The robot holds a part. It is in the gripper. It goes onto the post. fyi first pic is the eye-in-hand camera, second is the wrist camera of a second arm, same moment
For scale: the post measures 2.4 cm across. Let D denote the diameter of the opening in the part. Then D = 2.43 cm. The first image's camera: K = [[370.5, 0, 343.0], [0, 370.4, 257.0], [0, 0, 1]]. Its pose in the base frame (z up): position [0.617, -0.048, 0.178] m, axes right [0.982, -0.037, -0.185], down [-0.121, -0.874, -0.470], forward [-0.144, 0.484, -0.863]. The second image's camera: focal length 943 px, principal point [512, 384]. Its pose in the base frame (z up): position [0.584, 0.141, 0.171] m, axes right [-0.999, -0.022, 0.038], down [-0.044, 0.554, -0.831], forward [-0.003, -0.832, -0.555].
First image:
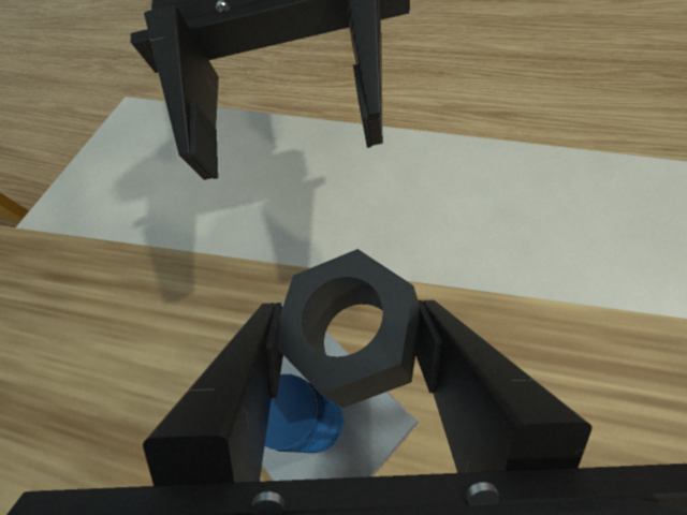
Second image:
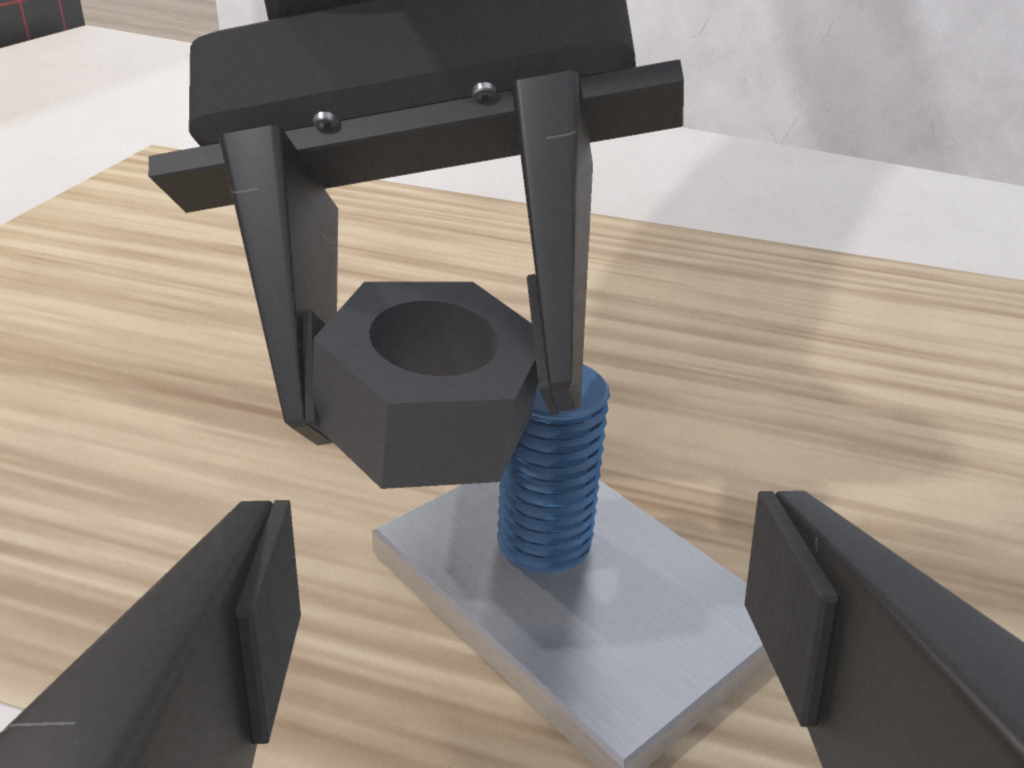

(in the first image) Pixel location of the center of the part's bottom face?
[358, 338]

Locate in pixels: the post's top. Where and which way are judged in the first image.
[281, 410]

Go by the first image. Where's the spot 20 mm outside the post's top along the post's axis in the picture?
[258, 401]

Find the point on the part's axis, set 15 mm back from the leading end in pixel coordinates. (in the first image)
[346, 321]

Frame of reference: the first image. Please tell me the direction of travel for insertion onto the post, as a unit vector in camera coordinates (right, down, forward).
[0.18, 0.47, 0.86]

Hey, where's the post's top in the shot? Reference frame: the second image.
[556, 384]

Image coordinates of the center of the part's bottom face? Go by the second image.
[425, 419]

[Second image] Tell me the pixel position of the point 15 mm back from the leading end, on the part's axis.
[431, 359]

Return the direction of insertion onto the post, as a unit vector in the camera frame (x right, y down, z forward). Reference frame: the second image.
[-0.04, 0.83, 0.55]

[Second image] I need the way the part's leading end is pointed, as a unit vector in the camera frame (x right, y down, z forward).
[-0.14, 0.78, 0.60]

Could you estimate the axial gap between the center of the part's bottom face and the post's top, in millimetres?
3.7

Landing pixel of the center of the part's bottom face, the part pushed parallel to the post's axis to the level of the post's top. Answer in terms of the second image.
[425, 434]

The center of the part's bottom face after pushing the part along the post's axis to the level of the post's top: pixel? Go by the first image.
[360, 341]

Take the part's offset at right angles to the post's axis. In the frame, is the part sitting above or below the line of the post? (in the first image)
Above

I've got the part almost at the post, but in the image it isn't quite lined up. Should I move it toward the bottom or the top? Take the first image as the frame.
bottom

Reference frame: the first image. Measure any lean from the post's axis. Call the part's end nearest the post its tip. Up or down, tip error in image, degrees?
Down 3°
